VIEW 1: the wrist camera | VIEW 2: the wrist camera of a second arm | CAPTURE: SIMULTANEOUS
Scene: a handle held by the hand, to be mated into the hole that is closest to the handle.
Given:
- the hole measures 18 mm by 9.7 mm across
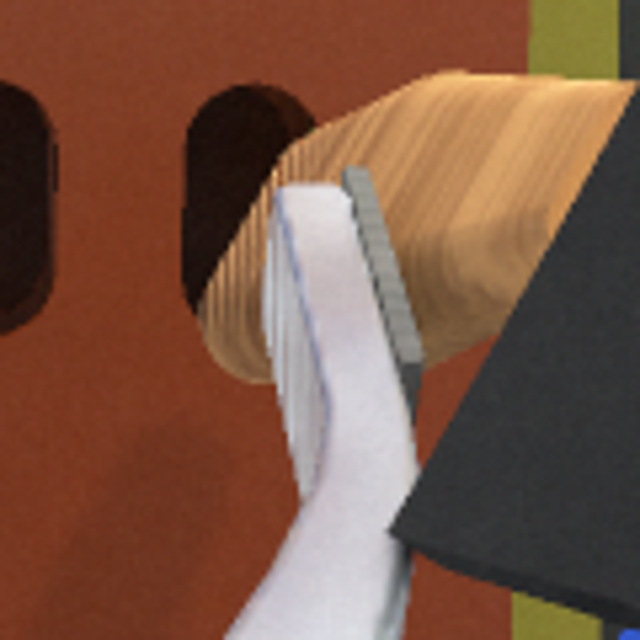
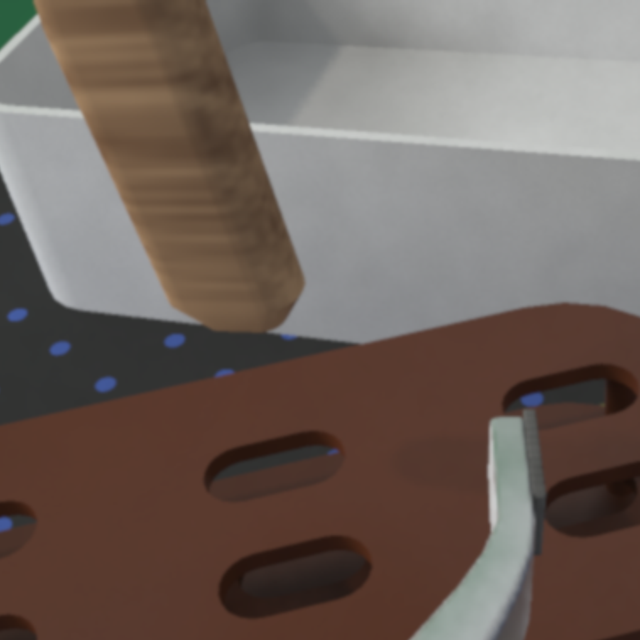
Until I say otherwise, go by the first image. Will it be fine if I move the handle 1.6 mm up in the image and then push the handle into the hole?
Not yet. Tilt the handle's back end 3° left and 6° down in the image, pivoting on its leading end. Turn it 30° counterclockwise, as seen from its back end. Then make that move, and slide it straight in.
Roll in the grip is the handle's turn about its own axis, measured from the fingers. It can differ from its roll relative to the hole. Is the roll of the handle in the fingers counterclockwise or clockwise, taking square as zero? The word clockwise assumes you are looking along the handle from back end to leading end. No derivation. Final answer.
Clockwise
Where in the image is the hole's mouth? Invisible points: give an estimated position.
(252, 214)
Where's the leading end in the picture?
(290, 259)
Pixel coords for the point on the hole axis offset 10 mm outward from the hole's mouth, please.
(268, 221)
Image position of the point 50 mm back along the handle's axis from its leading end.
(479, 213)
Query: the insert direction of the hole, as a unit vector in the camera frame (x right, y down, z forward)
[0.02, -0.06, 1.00]
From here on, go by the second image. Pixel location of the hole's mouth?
(274, 465)
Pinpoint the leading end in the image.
(247, 317)
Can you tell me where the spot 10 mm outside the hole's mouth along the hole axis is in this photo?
(258, 408)
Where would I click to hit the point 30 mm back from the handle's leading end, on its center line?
(147, 74)
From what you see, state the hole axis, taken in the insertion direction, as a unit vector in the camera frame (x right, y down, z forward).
[0.09, 0.69, 0.72]
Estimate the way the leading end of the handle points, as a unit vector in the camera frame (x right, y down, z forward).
[0.20, 0.69, 0.69]
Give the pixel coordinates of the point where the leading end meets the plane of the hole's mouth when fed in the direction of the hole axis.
(287, 463)
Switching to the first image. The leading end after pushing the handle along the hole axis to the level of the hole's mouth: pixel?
(250, 238)
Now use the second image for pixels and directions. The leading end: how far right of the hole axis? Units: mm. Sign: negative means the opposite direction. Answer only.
1.6
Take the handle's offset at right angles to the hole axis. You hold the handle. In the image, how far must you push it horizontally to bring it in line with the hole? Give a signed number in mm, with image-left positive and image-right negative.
+1.6 mm
